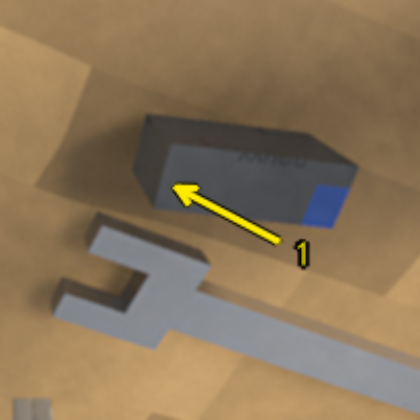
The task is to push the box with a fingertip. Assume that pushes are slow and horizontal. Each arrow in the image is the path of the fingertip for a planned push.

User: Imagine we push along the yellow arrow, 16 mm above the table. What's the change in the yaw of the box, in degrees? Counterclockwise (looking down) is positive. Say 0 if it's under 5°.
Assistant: -11

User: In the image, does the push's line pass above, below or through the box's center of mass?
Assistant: Below it

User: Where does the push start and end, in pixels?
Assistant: From (277, 240) to (177, 187)
